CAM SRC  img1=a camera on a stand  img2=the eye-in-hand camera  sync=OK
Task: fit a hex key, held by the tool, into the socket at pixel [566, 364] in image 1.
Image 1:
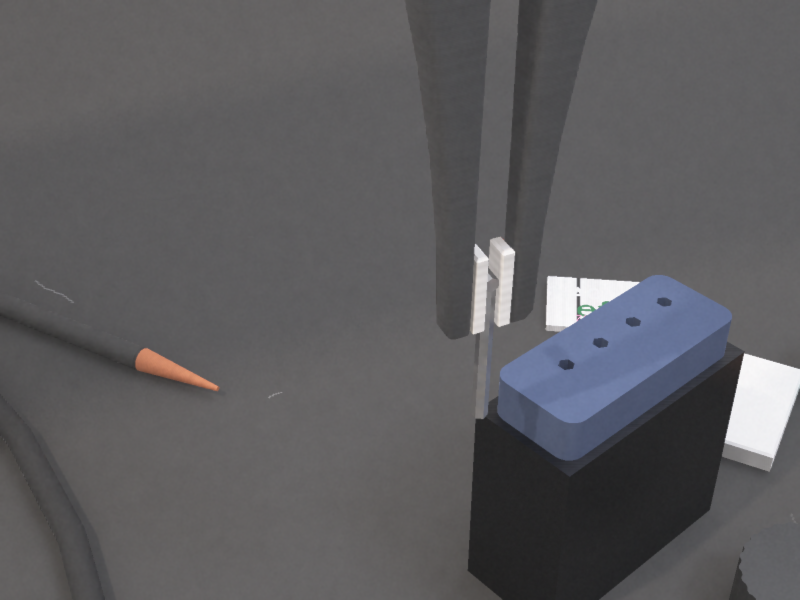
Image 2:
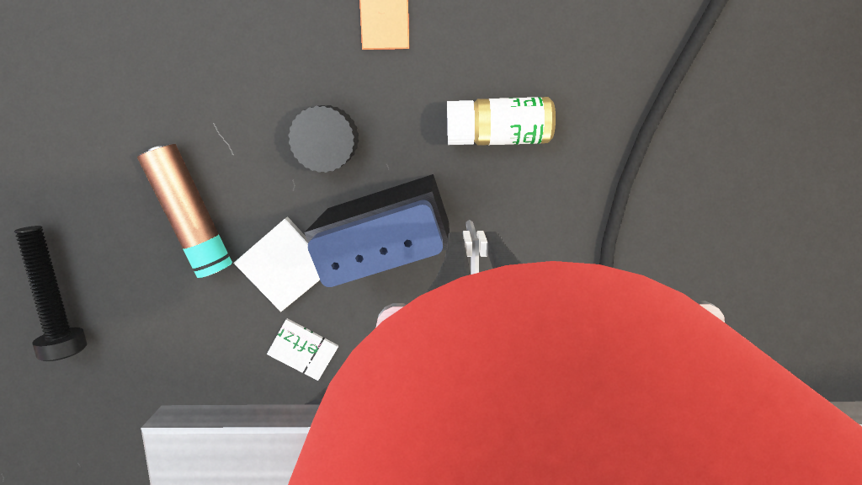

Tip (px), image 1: (479, 414)
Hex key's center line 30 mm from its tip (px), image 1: (487, 288)
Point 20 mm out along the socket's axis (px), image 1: (575, 285)
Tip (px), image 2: (469, 223)
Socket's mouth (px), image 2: (408, 243)
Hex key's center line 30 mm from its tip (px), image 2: (474, 242)
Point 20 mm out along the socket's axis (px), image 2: (405, 258)
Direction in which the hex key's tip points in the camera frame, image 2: [0.01, -0.25, 0.97]
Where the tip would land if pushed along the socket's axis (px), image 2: (468, 221)
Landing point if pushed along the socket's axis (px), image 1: (478, 426)

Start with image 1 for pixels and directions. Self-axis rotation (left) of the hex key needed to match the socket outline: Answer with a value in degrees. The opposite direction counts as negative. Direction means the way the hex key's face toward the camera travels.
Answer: -17

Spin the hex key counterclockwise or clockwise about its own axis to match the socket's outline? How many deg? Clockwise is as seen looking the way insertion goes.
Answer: Counterclockwise, 17 degrees

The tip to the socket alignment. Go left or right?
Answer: Right

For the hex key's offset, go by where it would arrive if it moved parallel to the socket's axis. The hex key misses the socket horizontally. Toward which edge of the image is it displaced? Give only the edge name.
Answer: left

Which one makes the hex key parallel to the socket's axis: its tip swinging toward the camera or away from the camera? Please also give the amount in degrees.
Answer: Toward, 1 degree

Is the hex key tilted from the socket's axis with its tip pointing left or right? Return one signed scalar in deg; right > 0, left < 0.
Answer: 0

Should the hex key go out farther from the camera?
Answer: Yes

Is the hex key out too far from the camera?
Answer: No
